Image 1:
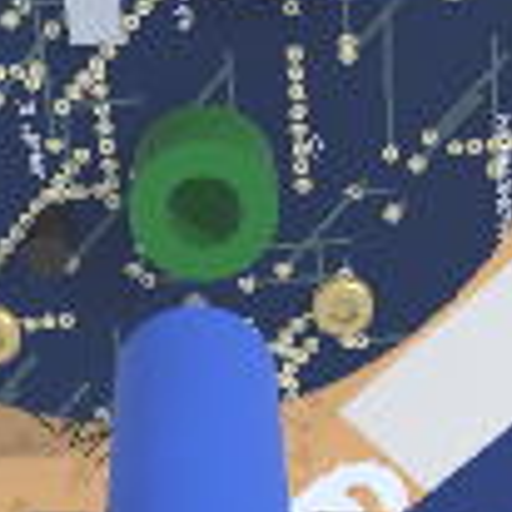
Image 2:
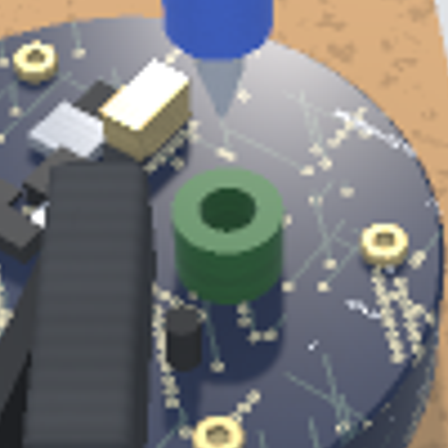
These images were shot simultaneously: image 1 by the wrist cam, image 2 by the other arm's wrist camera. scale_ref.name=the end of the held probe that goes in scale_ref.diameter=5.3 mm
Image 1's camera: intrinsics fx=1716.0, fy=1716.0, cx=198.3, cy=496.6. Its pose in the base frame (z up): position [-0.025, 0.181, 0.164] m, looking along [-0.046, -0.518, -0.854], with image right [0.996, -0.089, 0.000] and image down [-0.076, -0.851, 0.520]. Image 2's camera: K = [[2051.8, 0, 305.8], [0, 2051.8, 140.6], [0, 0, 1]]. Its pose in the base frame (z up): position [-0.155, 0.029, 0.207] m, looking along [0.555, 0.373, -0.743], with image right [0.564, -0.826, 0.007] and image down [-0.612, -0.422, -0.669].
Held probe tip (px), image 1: (195, 297)
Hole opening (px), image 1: (203, 212)
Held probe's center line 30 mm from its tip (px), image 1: (197, 486)
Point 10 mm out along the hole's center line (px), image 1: (204, 257)
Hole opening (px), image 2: (227, 209)
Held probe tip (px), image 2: (222, 115)
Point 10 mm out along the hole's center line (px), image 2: (225, 153)
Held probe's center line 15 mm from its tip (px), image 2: (218, 19)
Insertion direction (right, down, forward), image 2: [-0.01, 0.67, 0.74]
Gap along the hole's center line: 1.72 cm
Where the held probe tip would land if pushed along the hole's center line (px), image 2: (225, 214)
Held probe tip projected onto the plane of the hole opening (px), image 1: (195, 215)
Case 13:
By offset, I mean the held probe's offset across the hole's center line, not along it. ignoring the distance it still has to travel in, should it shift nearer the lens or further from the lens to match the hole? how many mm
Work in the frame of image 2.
further from the lens, 0.8 mm
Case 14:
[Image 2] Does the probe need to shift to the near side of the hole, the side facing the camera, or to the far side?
far
